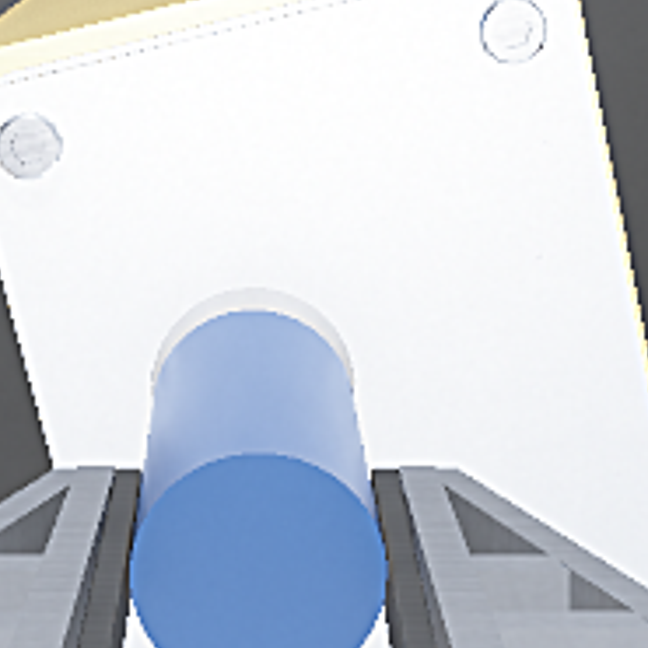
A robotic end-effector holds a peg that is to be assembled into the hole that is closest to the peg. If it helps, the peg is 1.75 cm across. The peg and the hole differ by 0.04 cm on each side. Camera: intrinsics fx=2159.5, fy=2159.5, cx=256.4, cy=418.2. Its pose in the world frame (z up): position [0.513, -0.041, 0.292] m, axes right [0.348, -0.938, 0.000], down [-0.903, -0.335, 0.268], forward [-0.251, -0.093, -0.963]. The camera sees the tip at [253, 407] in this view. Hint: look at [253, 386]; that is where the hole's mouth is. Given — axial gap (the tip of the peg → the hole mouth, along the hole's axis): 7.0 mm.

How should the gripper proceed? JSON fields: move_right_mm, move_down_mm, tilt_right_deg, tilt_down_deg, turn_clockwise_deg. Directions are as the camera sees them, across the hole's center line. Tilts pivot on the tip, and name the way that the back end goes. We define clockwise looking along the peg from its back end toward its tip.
{"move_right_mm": 0.0, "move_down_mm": 0.0, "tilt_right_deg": -1, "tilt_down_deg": 0, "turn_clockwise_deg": 0}
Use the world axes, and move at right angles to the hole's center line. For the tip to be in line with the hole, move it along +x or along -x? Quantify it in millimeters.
0 mm
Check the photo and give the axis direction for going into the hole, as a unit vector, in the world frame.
[0.00, 0.00, -1.00]
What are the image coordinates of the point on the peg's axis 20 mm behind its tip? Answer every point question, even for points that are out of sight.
[255, 475]
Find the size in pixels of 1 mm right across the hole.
11.1
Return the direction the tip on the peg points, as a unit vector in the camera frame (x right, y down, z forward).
[-0.01, -0.27, 0.96]
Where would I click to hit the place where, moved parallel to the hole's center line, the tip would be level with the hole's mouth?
[253, 387]
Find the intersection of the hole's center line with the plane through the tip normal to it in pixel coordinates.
[253, 407]
